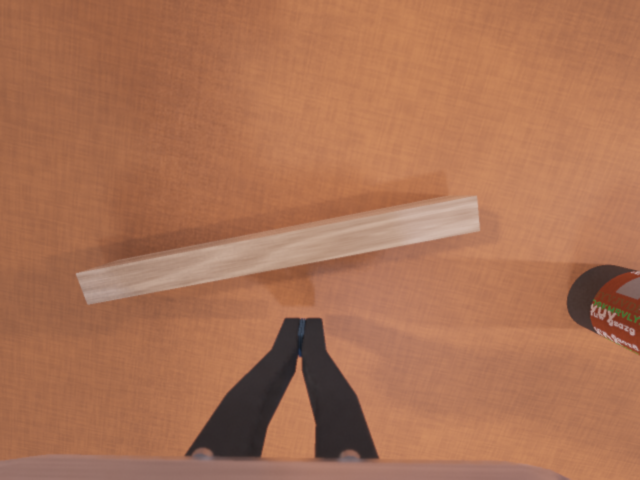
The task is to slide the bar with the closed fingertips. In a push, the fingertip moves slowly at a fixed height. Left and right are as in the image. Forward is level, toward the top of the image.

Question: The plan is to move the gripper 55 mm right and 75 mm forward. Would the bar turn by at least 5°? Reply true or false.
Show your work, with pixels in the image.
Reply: The push goes from [303, 328] to [404, 197].
In the image, it goes mostly up.
The center of mass is at [278, 247]. Projected to the push's height, it's at [275, 250].
The push's line passes right of the center of mass.
Pushing up, right of the center of mass, turns it counterclockwise.
Answer: true
